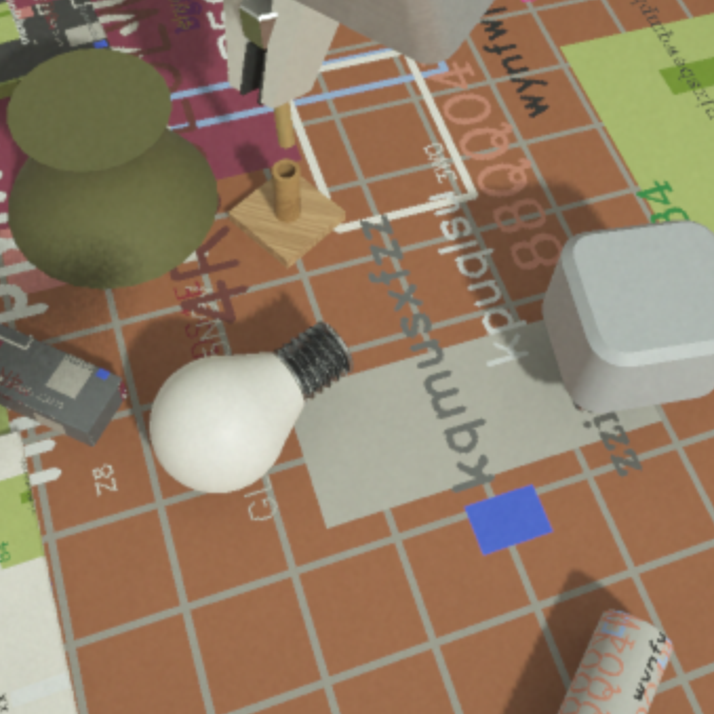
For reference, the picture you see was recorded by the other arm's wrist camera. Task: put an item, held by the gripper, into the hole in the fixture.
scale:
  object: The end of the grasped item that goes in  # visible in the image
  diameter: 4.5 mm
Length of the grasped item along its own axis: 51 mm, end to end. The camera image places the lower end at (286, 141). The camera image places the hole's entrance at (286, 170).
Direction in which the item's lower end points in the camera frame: [0.00, 0.60, 0.80]

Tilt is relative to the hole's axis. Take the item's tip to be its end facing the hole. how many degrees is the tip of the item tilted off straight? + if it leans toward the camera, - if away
+4°

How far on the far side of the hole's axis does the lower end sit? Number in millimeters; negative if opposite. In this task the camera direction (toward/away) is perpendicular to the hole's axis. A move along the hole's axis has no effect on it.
-1.9

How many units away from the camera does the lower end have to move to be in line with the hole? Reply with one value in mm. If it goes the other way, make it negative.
1.9
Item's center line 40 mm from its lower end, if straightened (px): (284, 41)
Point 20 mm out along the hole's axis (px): (285, 126)

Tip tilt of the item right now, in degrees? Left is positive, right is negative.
-4°

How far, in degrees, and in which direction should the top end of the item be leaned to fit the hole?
4° to the right
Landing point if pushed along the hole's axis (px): (287, 175)
